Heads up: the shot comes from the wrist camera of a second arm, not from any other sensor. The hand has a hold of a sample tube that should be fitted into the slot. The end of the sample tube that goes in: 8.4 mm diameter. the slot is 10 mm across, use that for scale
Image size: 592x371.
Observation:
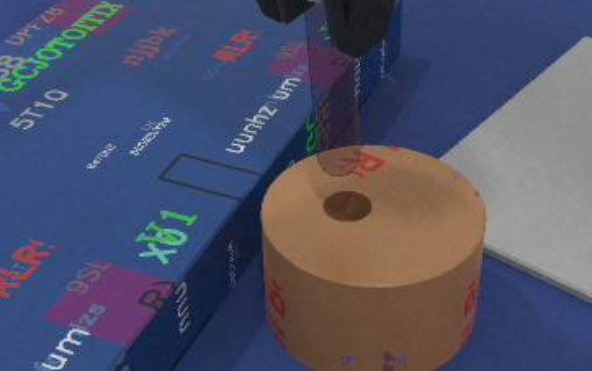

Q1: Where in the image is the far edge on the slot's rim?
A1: (347, 191)
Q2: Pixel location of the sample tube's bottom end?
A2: (339, 172)
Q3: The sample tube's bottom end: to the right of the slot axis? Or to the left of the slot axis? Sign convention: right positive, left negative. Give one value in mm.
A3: -1.6
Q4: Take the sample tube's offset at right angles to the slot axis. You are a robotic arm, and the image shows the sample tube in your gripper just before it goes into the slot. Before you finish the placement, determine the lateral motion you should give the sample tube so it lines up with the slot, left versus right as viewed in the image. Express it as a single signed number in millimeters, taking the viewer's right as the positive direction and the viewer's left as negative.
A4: +1.6 mm
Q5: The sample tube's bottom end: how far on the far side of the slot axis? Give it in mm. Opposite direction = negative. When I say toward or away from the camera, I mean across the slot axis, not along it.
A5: -2.6
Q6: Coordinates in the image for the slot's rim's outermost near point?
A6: (347, 221)
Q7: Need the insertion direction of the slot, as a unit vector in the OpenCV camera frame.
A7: [0.00, 0.80, 0.60]
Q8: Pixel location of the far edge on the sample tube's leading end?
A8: (339, 167)
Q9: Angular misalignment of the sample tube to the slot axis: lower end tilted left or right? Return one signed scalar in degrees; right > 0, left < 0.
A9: 4
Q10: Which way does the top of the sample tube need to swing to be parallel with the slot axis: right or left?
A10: Right
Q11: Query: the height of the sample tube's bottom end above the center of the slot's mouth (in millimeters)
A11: 10.2 mm
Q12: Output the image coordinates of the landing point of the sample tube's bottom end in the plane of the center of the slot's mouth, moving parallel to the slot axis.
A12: (339, 214)
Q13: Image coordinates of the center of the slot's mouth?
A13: (347, 206)
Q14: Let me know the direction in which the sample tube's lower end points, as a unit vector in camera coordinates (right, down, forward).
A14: [0.06, 0.83, 0.55]
